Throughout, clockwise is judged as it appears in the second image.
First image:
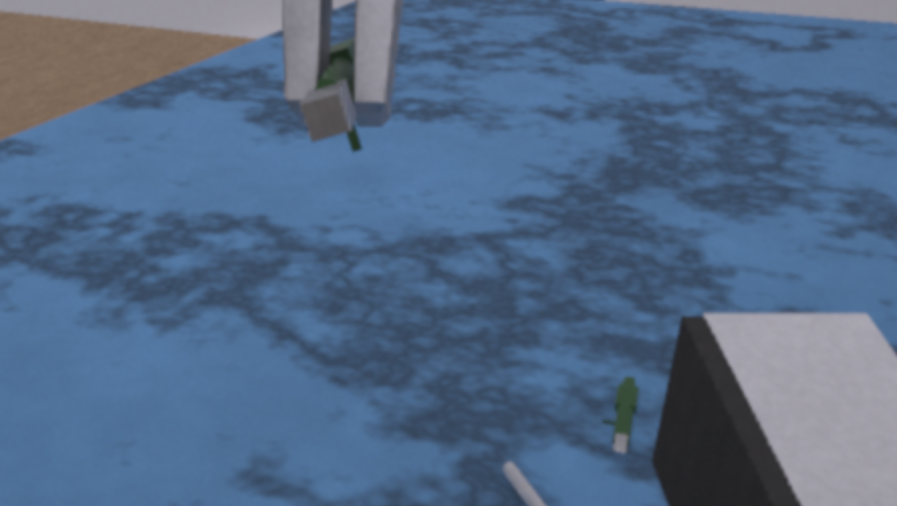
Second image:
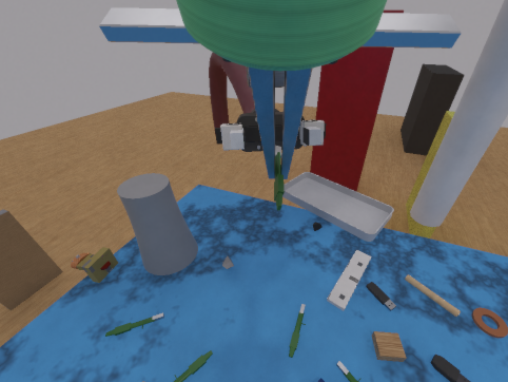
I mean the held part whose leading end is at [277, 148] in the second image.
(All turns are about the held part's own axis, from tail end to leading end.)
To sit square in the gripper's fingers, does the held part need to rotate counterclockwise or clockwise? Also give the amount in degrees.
Counterclockwise, 18°

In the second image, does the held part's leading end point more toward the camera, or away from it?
Away

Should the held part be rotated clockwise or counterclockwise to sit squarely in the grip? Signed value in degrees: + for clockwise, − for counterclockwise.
-18
